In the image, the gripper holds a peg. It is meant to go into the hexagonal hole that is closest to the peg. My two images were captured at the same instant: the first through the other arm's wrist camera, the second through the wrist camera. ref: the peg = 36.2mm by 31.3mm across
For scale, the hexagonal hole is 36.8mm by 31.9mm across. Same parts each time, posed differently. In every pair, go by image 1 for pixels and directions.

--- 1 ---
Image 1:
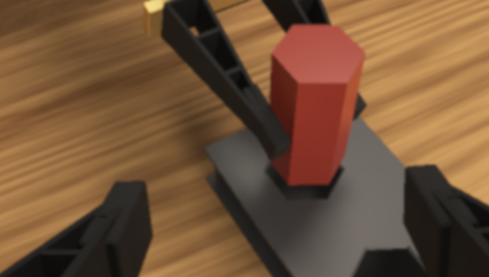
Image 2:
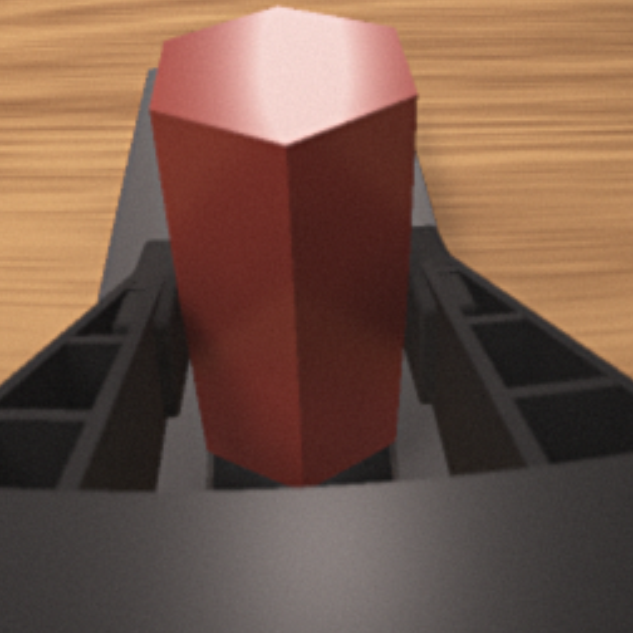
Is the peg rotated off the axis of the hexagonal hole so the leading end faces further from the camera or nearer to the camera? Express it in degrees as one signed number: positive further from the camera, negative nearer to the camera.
0

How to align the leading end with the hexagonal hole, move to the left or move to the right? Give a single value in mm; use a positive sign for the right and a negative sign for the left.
0.0

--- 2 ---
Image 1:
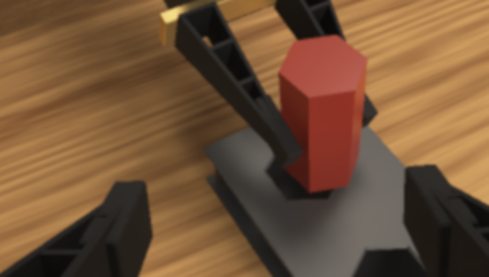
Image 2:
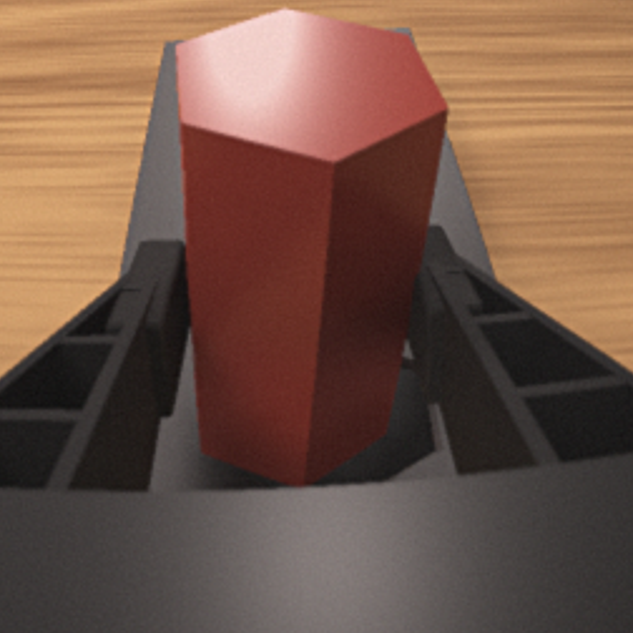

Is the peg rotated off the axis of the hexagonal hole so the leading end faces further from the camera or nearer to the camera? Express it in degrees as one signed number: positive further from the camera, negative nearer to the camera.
1

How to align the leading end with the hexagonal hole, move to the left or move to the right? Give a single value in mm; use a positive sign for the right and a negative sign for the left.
-7.7
